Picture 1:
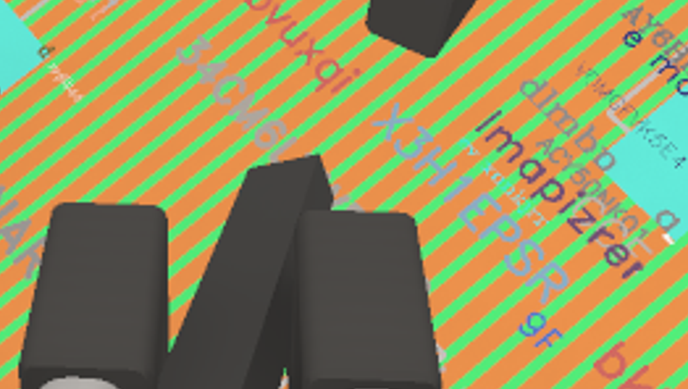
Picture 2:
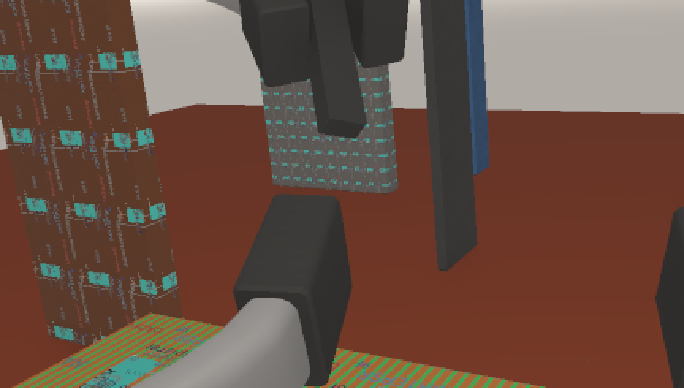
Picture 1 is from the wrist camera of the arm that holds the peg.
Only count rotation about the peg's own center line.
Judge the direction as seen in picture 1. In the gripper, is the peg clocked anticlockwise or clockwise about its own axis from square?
Anticlockwise
